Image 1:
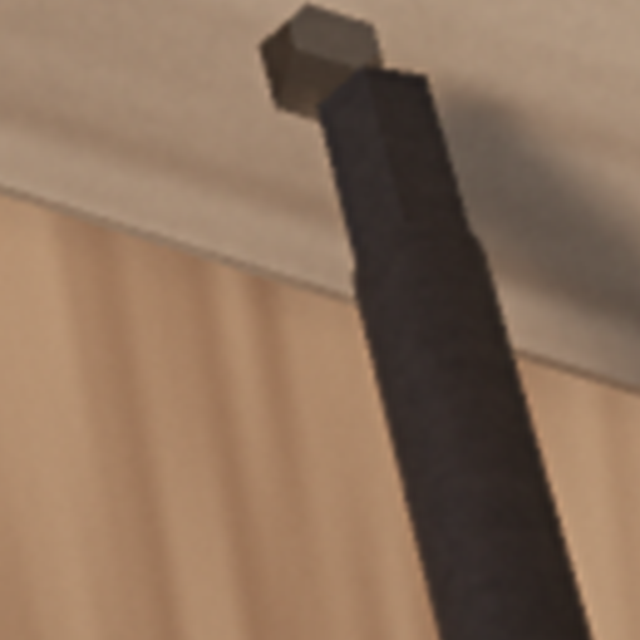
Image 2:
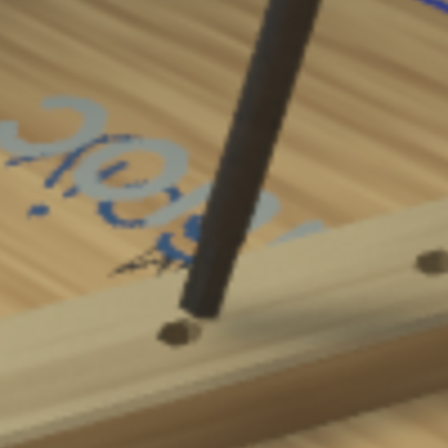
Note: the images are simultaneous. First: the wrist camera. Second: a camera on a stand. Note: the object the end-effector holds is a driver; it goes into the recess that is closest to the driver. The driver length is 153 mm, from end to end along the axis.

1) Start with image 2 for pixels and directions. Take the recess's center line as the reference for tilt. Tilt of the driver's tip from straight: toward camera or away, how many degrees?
Away, 5°
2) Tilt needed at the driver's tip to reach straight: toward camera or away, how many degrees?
Toward, 5°
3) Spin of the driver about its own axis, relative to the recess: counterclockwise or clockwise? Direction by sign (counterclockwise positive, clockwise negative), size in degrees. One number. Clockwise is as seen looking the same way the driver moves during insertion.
0
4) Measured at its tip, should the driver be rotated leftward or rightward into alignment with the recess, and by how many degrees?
Rightward, 20°
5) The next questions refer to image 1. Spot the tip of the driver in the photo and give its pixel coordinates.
(377, 111)
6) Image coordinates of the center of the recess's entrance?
(324, 67)
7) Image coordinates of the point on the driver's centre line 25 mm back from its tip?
(490, 543)
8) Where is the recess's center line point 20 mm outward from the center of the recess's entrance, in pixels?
(253, 289)
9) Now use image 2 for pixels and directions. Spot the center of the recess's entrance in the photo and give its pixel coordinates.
(180, 332)
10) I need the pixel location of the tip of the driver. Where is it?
(199, 308)
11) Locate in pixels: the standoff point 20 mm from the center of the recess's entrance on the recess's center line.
(156, 176)
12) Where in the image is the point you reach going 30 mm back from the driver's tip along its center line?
(270, 80)
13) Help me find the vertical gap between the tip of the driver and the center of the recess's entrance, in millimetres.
2.5 mm
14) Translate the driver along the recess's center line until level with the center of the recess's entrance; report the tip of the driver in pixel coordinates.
(202, 326)
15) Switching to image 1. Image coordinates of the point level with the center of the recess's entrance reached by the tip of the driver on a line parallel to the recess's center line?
(384, 85)
